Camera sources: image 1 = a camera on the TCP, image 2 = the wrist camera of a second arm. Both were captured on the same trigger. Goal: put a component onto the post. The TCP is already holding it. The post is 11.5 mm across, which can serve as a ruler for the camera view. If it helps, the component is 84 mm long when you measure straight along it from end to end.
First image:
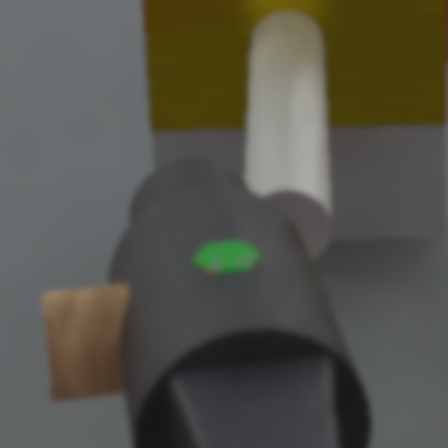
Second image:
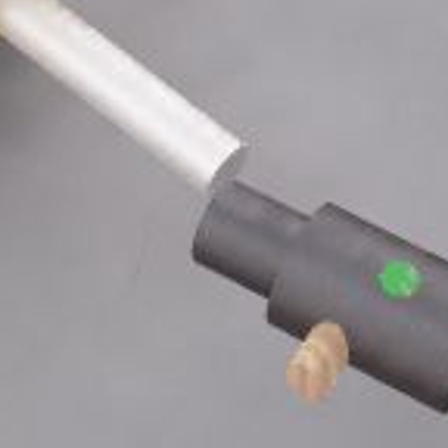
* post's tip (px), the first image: [287, 228]
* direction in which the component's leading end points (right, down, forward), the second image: [-0.87, -0.44, 0.23]
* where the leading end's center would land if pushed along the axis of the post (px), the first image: [194, 187]
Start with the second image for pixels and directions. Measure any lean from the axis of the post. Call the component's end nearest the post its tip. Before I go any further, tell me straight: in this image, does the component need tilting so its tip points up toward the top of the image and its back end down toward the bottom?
Yes
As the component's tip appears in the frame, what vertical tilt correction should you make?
Tip tilted up
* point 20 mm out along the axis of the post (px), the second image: [312, 237]
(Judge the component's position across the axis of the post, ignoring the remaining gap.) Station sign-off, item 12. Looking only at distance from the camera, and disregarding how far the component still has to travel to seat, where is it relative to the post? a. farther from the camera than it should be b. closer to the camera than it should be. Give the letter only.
b
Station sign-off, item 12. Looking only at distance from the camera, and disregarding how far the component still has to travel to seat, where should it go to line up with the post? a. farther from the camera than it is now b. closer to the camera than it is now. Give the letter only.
a
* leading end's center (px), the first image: [191, 214]
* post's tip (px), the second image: [227, 171]
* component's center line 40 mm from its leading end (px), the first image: [237, 379]
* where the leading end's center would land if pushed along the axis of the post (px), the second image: [184, 196]
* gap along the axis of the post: 7.1 mm
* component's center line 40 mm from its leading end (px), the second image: [418, 323]
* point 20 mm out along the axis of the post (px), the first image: [287, 314]
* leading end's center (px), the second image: [215, 221]
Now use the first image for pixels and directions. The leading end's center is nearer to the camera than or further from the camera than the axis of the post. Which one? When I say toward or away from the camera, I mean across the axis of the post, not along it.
nearer
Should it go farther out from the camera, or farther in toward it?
Farther out from the camera, 5.4 mm.
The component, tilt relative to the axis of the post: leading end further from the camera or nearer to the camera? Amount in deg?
further, 5°
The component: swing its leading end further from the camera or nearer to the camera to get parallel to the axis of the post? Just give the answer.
nearer
